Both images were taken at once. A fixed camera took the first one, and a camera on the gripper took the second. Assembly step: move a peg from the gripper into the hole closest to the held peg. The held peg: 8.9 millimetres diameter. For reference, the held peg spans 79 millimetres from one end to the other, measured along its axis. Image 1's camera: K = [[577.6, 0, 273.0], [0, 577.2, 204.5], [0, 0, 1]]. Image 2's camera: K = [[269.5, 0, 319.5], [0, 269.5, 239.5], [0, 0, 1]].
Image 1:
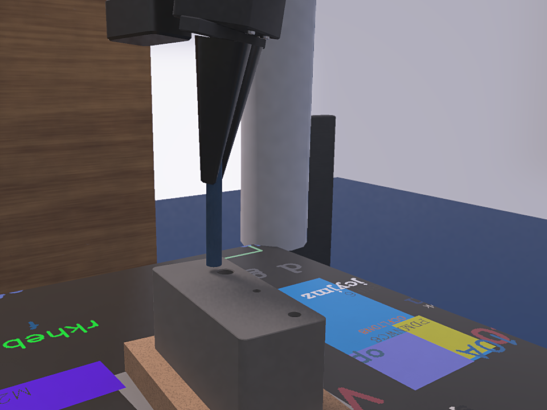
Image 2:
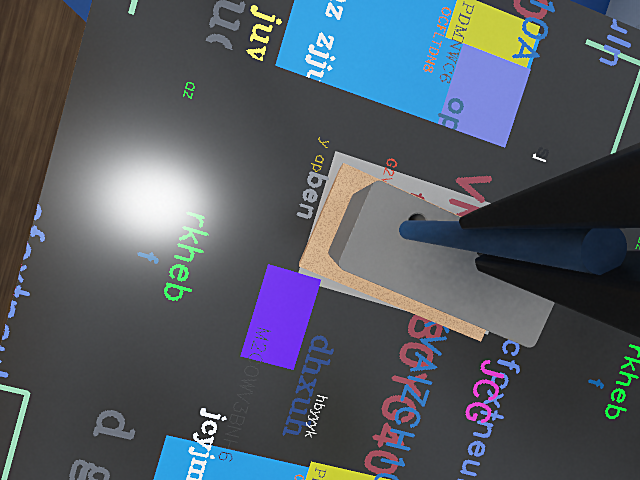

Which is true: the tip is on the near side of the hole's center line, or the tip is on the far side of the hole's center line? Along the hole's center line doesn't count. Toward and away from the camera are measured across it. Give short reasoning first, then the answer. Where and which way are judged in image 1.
Image 1: tip at (213, 264), hole at (225, 271)
Image 2: tip at (408, 229), hole at (417, 223)
Let g be the gap along the axis, d the offset away from image 1's camera, and s the offset to the right in image 1
s ≈ -6.6 mm
In image 1 it looks 4.1 mm out along the axis: 0.95 g + 0.33 d = 4.1
In image 2 it looks 3.0 mm across the axis (down is positive): -0.77 d - 0.64 s = 3.0
Solving: g = 3.8 mm, d = 1.6 mm
Answer: far side
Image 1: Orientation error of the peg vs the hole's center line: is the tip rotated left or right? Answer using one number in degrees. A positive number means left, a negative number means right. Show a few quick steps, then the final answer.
Tip at (213, 264)
30 mm back along its center line: (214, 213)
If it were straight, that would be at (213, 213)
The difference has a component of 0.4 px right
At about 1.8 px/mm, that's 0.4 / 1.8 = 0.2 mm
Its tail end leans asin(0.2 / 30) = 0° that way
Answer: 0
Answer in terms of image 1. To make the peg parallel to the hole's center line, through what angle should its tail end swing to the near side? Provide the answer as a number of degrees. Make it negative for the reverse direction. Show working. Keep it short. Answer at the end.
If it were straight, the peg would be seen about 72° from end-on
It's seen about 70° from end-on
Its tail end leans 72 - 70 = 2° to the near side, so its tip points to the far side
Answer: -2
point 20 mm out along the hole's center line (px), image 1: (225, 237)
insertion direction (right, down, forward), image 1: [-0.01, 0.98, 0.22]
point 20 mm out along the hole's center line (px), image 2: (439, 223)
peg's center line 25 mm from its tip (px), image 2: (437, 232)
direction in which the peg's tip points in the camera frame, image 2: [-0.10, -0.08, 0.99]
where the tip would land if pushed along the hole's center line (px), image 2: (405, 229)
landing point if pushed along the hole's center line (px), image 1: (214, 270)
